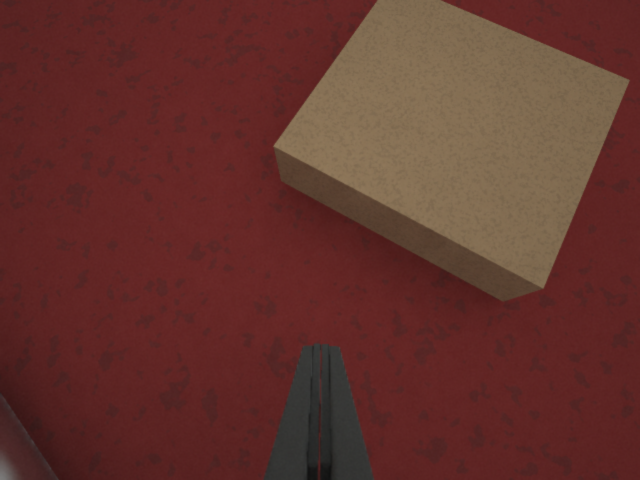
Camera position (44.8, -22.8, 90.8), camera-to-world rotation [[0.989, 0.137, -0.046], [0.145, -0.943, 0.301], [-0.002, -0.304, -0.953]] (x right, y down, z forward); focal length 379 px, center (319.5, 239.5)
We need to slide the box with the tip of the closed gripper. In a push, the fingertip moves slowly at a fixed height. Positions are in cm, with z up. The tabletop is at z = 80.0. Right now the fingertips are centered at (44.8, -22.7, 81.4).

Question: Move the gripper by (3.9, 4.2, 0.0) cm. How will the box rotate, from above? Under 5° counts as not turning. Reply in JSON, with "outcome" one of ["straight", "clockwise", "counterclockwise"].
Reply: {"outcome": "counterclockwise"}

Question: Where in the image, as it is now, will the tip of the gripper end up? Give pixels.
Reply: (486, 214)

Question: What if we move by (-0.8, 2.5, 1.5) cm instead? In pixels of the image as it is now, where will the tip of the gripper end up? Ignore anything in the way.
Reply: (302, 231)

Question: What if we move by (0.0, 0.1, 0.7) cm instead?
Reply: (321, 351)
